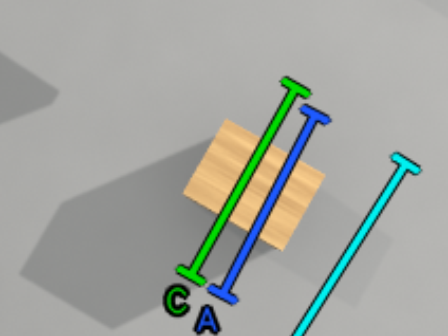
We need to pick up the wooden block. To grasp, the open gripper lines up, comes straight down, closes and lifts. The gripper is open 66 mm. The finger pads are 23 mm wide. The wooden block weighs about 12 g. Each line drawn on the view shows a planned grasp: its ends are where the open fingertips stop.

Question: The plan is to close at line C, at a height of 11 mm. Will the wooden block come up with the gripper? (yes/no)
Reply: yes
